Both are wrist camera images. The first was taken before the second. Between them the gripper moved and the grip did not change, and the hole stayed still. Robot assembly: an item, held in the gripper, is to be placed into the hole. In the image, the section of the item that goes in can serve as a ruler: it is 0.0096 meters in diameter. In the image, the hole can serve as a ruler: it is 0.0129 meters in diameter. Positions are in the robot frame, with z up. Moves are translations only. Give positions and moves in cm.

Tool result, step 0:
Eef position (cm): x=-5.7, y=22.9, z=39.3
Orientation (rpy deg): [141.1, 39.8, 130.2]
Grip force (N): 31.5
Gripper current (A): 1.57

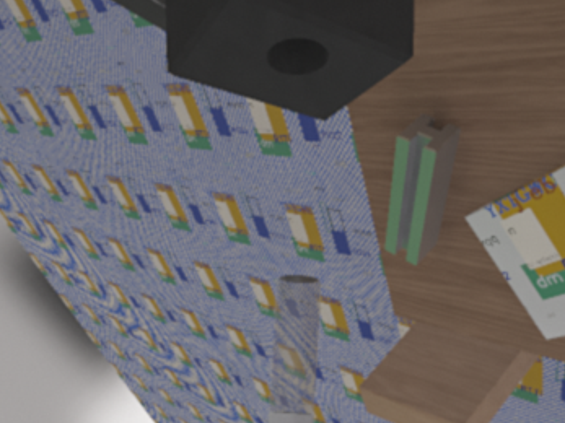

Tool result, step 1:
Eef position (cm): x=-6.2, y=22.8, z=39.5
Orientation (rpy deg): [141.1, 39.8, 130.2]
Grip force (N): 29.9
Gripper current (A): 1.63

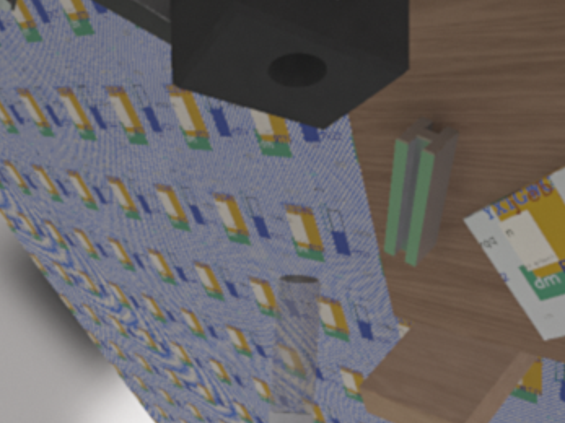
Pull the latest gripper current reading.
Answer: 1.63 A
